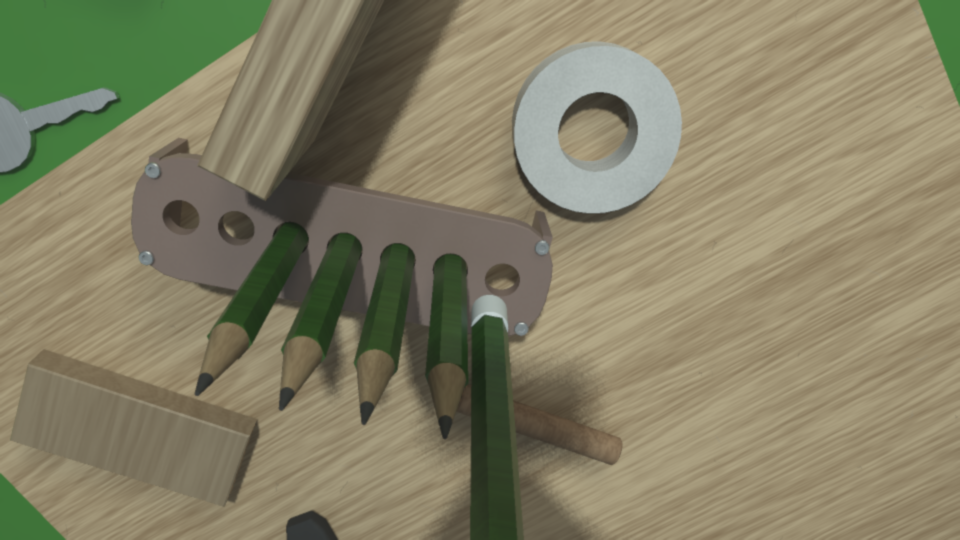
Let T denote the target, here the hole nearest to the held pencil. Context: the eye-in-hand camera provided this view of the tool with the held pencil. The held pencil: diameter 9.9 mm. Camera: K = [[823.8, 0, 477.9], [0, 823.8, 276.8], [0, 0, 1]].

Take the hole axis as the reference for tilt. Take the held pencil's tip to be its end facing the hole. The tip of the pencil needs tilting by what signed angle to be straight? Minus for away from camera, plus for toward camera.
-2.5°

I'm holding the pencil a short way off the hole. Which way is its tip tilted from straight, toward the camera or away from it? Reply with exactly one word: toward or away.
toward

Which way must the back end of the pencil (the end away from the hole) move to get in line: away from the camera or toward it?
Toward it

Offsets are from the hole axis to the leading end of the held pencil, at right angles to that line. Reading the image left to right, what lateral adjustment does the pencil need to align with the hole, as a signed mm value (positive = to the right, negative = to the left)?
+4.7 mm

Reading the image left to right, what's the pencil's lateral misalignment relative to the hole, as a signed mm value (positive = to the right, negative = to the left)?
-4.7 mm

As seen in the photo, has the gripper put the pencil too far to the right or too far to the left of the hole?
It has put it too far to the left.
